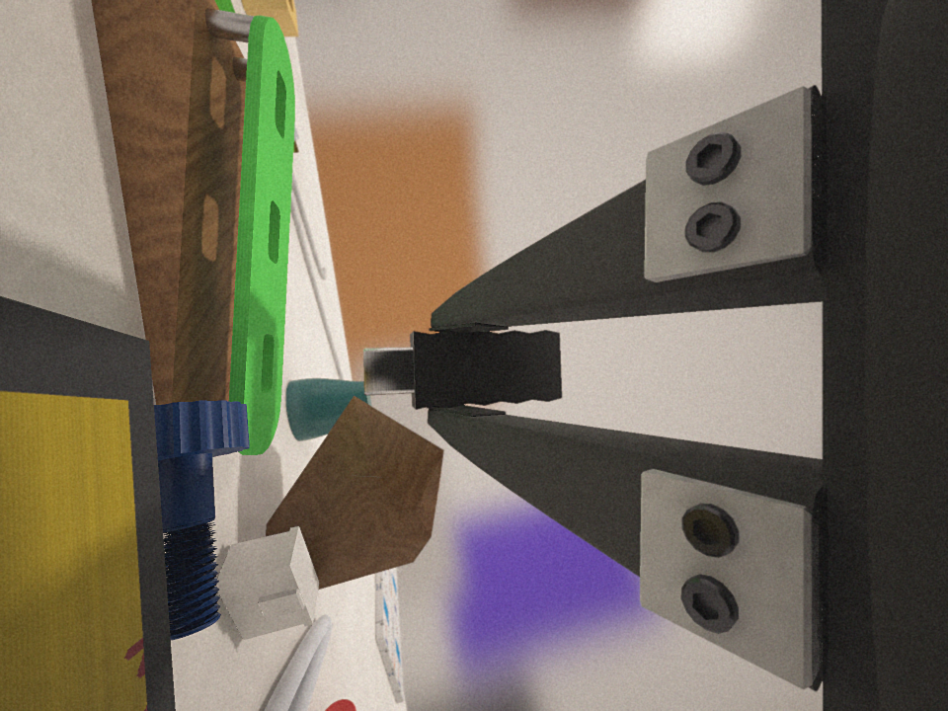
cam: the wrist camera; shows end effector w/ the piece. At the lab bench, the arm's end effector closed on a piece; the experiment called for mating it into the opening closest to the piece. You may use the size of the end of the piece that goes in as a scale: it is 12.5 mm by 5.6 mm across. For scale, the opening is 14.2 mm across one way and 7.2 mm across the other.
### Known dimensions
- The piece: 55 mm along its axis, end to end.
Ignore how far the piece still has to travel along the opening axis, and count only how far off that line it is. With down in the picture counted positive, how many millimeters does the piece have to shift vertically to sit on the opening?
-1 mm
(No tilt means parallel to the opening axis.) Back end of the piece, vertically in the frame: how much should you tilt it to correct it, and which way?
4°, down
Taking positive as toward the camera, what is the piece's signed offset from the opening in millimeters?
-7 mm
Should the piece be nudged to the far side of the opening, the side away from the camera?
No
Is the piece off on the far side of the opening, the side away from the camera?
Yes
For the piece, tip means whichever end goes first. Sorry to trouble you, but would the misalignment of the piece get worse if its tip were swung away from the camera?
No
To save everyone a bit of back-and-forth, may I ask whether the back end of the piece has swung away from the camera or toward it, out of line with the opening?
Away
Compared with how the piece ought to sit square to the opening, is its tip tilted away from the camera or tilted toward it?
Toward it
